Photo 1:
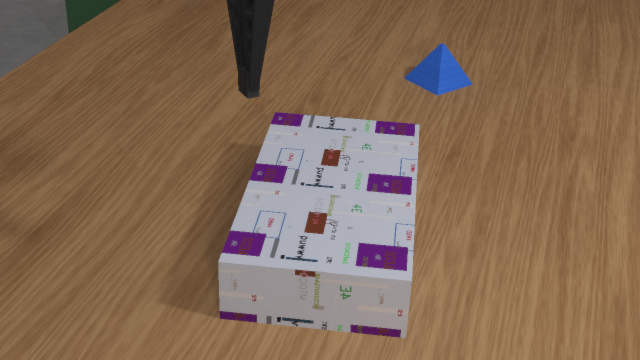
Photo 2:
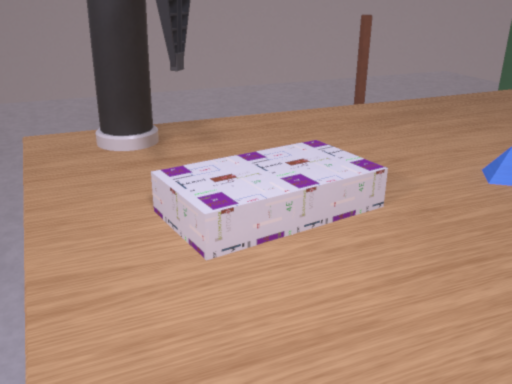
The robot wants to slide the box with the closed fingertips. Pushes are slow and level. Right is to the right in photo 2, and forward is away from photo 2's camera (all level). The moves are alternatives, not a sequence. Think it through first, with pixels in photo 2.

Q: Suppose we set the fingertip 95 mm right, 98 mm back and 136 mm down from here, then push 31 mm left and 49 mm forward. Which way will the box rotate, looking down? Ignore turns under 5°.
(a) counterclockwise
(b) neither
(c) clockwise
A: Center of mass: [270, 189]
Path: [279, 248] to [244, 223]
Looking along the push, its line passes 51 mm left of the center of mass.
Pushing on the left turns it clockwise.
Answer: c

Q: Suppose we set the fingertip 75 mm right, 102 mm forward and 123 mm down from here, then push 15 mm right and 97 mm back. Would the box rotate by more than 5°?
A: Center of mass: [270, 189]
Path: [256, 158] to [270, 189]
The line of the push goes through the center of mass.
That leaves almost no lever to turn it.
Answer: No
